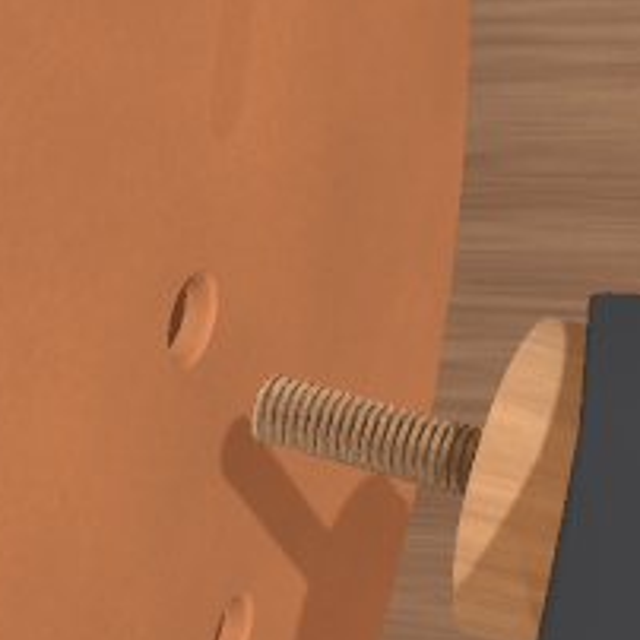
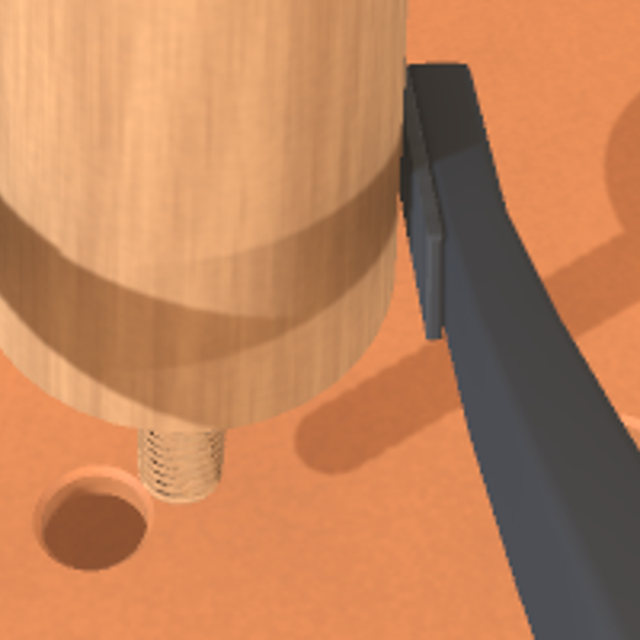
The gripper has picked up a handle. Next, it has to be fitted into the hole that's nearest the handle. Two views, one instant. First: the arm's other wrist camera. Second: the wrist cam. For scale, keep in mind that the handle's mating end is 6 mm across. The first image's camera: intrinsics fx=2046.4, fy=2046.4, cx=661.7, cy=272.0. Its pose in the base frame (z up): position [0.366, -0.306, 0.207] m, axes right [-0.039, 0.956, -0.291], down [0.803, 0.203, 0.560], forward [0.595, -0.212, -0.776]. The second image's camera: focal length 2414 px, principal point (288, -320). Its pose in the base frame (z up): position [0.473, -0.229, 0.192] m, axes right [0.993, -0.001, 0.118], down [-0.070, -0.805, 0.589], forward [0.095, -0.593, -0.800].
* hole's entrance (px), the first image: (193, 319)
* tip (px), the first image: (265, 406)
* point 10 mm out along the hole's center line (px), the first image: (304, 345)
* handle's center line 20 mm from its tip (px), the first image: (489, 467)
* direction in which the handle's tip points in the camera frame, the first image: [-0.95, -0.24, 0.19]
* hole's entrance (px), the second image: (94, 517)
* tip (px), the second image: (180, 469)
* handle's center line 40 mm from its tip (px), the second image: (189, 52)
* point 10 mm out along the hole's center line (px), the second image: (87, 429)
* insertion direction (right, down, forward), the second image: [0.00, 0.81, 0.59]
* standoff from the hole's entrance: 6.9 mm
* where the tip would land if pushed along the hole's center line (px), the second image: (183, 529)
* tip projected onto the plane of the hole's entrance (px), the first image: (190, 389)

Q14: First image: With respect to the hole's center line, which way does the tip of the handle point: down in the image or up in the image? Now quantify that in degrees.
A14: up, 2°

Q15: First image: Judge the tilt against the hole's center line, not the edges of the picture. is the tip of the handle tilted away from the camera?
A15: no

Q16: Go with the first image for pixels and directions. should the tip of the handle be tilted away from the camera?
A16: yes

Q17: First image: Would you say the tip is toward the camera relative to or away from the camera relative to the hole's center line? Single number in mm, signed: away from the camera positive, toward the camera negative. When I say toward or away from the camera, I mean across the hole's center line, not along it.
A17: 2.9

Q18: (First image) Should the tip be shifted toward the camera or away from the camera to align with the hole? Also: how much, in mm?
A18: toward, 2.9 mm

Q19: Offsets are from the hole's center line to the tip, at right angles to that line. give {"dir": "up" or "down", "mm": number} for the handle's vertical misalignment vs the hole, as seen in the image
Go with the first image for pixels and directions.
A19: {"dir": "down", "mm": 5.7}

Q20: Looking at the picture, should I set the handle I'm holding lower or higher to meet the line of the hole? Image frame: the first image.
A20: higher
